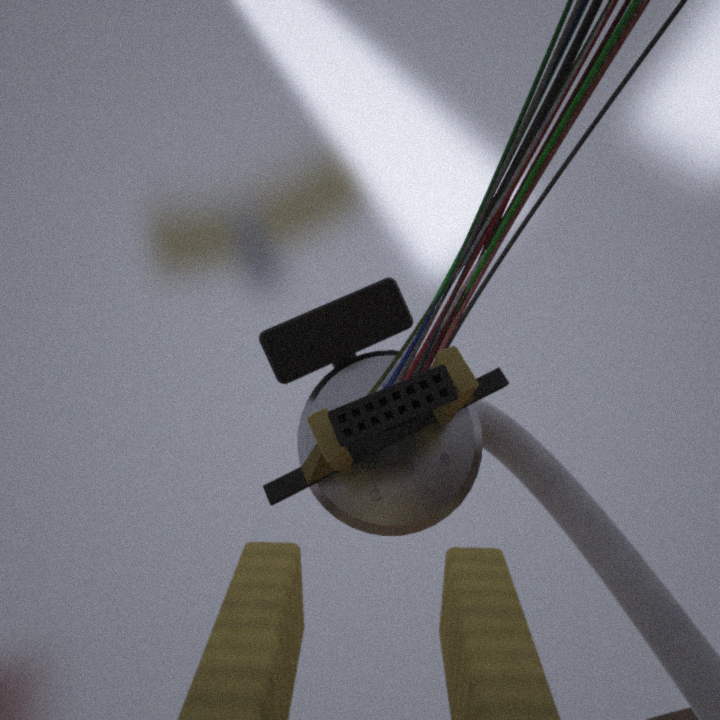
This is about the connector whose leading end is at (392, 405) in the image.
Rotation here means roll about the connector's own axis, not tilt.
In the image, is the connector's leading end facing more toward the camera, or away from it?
Toward

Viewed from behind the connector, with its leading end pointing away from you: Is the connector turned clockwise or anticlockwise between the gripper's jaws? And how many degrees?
3.9° anticlockwise

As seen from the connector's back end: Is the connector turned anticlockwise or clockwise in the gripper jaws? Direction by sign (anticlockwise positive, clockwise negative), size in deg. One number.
3.9
